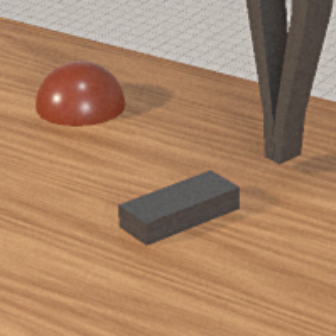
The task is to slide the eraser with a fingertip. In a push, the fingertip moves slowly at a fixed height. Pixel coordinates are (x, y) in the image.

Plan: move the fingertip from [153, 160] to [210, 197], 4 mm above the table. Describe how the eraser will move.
It slides, and turns clockwise by about 25° (seen from above).
